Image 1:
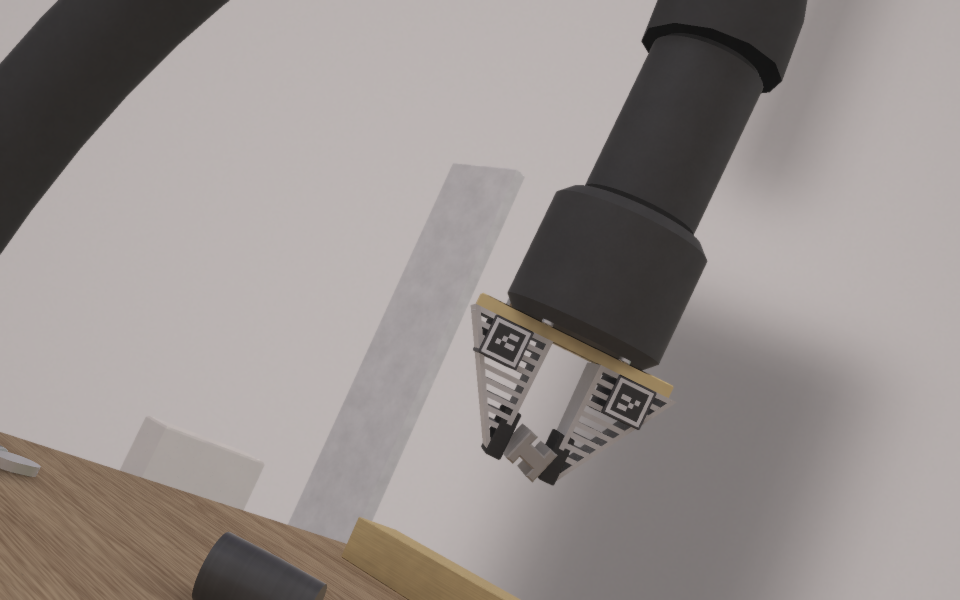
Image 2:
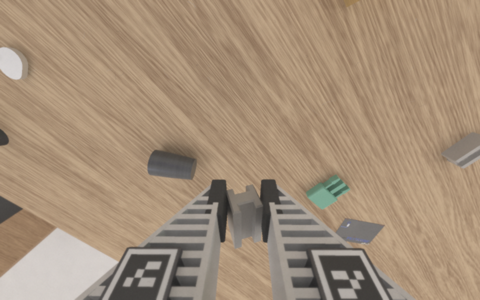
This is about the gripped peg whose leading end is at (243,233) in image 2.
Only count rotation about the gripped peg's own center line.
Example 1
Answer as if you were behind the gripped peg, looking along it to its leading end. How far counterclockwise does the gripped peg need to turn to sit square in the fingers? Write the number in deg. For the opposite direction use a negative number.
-18

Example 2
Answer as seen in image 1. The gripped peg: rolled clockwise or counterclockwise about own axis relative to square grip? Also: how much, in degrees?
clockwise, 18 degrees
